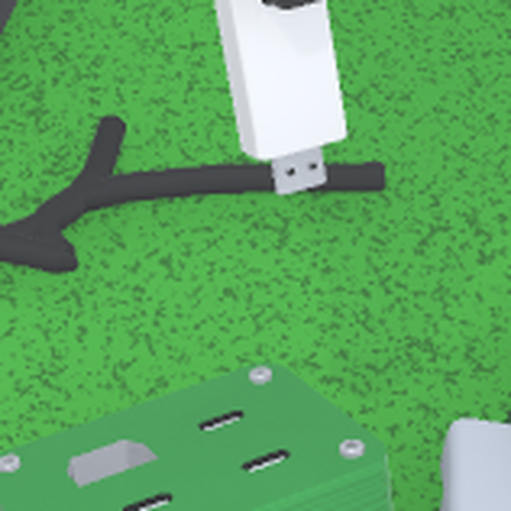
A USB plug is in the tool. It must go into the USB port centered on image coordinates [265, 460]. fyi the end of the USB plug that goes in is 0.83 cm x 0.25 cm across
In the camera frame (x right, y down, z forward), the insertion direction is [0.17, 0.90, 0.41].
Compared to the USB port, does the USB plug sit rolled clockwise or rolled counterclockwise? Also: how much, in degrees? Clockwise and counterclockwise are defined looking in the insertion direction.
Hard to tell from this view: probably between 12° clockwise and 17° counterclockwise. A closer look or another angle would help.
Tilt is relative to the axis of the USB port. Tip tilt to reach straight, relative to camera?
6° away from the camera.
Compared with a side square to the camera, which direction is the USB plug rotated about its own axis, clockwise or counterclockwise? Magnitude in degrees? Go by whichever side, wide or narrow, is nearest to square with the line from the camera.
Unclear from this view: probably between 3° counterclockwise and 32° counterclockwise. A closer look or another angle would help.
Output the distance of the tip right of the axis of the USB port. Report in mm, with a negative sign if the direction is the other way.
11
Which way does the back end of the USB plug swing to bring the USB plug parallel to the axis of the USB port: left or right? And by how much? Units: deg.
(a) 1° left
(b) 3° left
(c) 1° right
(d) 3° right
d
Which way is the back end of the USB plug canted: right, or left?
It's canted left.
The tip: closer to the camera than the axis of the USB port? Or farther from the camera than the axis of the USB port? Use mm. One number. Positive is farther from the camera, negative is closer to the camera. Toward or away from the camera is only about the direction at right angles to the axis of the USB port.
5
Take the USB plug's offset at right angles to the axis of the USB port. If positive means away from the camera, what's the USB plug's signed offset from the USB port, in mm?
+5 mm
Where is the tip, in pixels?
[302, 188]
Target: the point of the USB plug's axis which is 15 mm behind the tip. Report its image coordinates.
[286, 96]
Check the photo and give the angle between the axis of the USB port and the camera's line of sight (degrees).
58
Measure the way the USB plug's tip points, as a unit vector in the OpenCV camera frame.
[0.21, 0.93, 0.30]
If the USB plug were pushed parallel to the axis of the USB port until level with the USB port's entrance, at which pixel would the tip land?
[330, 438]
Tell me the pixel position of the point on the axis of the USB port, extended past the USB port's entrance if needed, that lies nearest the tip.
[232, 208]
